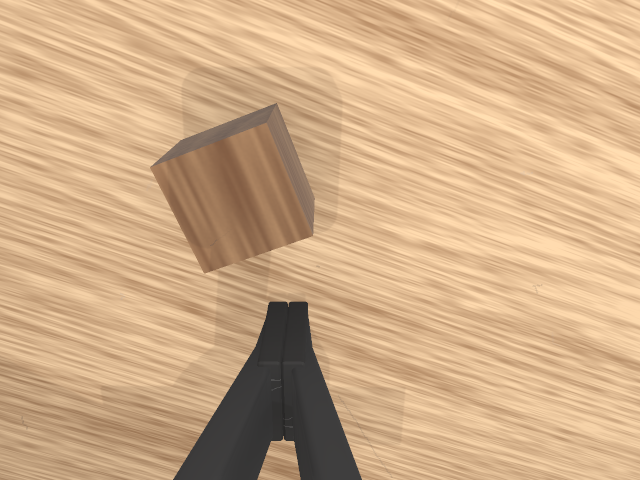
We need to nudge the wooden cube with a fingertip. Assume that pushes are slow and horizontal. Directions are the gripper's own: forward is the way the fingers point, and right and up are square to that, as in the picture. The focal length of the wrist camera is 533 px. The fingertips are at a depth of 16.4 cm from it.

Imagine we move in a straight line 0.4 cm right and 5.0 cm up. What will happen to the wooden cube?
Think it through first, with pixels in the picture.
The push goes from [289, 336] to [301, 180].
In the picture, it goes mostly up.
The center of mass is at [242, 184]. Projected to the push's height, it's at [244, 180].
The push's line passes right of the center of mass.
Pushing up, right of the center of mass, turns it counterclockwise.
Answer: It slides, and turns counterclockwise by about 45° (seen from above).
